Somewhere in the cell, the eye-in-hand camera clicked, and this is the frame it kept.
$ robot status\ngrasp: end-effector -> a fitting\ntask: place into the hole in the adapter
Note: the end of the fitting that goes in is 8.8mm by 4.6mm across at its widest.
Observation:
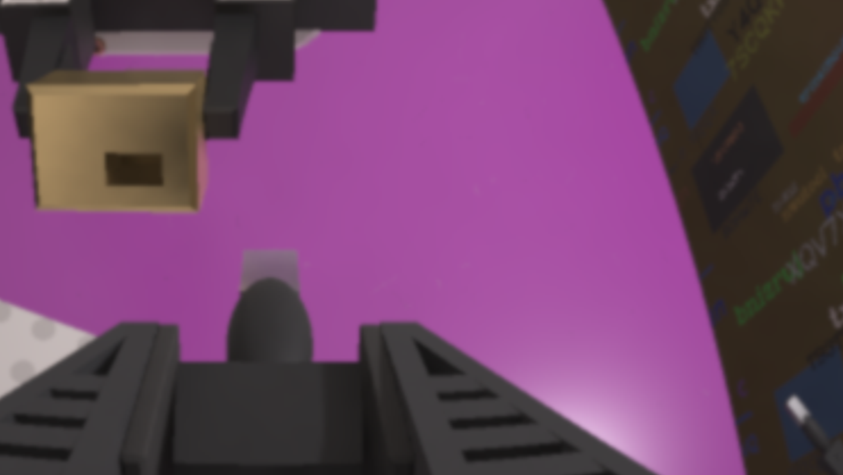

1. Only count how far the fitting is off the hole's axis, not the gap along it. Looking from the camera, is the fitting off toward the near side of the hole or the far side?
Far side
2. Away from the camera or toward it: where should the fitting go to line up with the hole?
Toward it
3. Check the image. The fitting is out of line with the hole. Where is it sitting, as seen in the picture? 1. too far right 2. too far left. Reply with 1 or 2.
1
